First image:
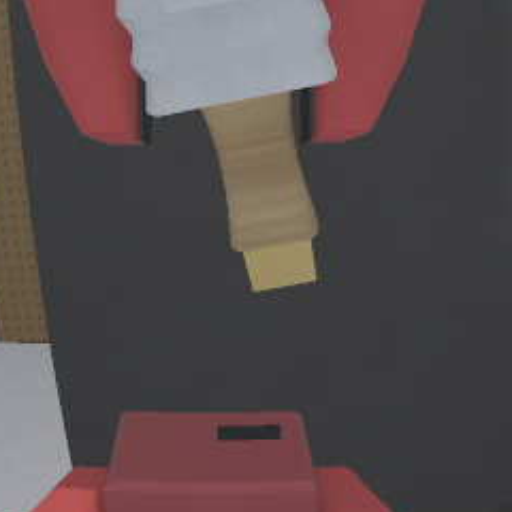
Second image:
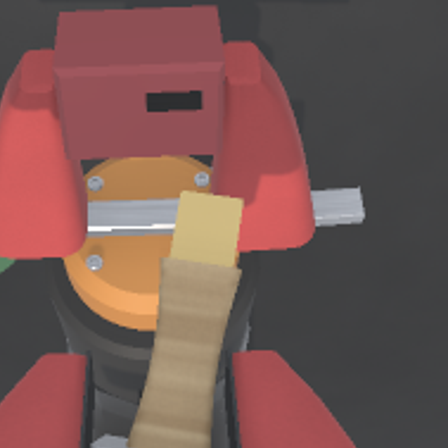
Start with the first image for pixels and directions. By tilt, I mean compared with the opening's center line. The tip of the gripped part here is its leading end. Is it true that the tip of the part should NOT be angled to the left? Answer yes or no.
no
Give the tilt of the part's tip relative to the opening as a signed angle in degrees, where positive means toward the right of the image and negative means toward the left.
+9°
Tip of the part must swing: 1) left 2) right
1
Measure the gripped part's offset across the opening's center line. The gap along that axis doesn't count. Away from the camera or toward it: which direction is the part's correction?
Toward the camera.
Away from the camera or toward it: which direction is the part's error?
Away from the camera.
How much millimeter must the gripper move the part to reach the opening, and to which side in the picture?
5.5 mm to the left
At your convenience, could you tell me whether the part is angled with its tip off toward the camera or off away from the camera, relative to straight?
Away
